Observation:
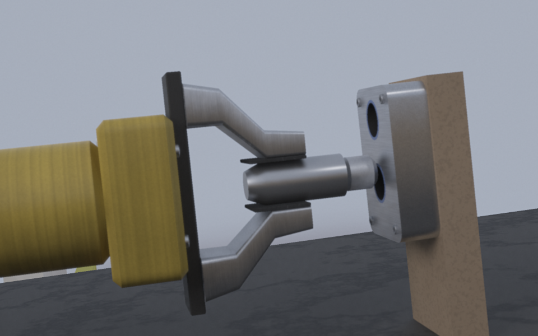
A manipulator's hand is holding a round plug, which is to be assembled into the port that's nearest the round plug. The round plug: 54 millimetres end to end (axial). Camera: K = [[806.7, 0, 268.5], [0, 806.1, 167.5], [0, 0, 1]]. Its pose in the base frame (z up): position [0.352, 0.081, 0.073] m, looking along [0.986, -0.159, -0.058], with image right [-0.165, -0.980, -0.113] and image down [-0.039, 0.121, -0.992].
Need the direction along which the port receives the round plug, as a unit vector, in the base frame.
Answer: [0.00, -1.00, 0.00]

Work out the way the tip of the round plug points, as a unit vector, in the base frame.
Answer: [0.03, -1.00, -0.01]

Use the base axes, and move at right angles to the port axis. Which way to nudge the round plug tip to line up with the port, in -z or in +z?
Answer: -z

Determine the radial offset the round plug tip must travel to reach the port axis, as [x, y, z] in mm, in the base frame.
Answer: [-0.5, 0.0, -5.2]

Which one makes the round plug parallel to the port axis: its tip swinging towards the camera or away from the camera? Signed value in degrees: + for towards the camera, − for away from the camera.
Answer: 2

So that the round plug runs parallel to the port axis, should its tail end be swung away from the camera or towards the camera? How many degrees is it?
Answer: away, 2 degrees

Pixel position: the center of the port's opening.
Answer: (379, 183)

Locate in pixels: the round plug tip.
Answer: (373, 171)

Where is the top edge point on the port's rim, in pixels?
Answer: (376, 166)

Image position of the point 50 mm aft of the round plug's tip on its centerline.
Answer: (255, 184)

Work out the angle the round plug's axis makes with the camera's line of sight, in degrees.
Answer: 71 degrees

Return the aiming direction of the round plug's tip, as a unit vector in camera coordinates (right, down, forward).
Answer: [0.97, -0.11, 0.19]

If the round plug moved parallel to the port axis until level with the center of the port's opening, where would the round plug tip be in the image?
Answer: (377, 170)

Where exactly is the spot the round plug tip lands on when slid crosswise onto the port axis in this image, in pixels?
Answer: (375, 183)

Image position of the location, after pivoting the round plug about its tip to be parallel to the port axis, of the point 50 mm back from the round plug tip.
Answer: (254, 186)
